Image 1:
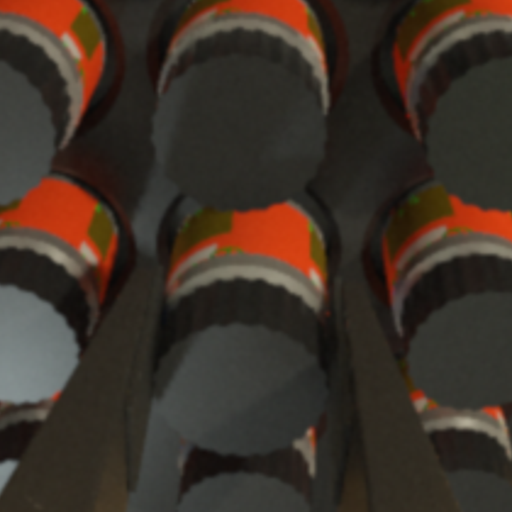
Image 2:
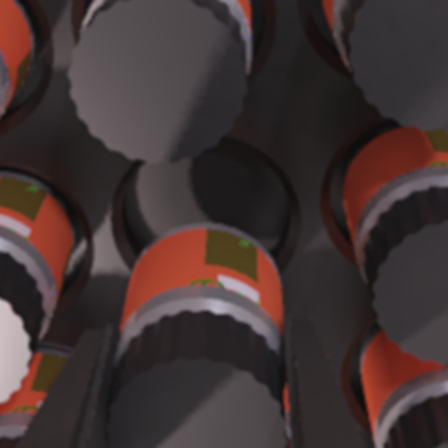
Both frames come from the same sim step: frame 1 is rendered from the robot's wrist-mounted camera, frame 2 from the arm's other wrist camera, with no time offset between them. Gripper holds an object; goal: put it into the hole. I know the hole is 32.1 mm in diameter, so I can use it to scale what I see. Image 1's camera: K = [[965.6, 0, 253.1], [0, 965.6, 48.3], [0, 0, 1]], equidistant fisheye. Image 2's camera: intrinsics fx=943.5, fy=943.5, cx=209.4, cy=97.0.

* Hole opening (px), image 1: (248, 251)
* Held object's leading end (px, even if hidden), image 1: (249, 249)
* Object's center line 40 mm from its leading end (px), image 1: (240, 391)
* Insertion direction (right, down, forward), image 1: [0.03, -0.33, 0.94]
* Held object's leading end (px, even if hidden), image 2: (205, 284)
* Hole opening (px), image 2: (205, 223)
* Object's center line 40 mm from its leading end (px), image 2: (196, 432)
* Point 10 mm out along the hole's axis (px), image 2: (203, 248)
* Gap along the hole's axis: 10.7 mm
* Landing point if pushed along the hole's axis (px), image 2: (207, 255)
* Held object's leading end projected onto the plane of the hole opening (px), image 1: (251, 220)

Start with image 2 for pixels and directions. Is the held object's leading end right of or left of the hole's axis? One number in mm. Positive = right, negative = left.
0.8

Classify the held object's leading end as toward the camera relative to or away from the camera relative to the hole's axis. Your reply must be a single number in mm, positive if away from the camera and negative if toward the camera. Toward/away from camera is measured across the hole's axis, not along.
6.8

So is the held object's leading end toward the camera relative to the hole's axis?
No

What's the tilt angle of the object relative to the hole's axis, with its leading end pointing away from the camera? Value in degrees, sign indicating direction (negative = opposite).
0

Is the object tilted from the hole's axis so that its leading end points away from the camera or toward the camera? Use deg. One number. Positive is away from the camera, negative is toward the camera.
0

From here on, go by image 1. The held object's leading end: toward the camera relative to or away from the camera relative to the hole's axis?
Toward

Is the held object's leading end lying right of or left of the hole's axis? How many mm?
Right, 0.2 mm
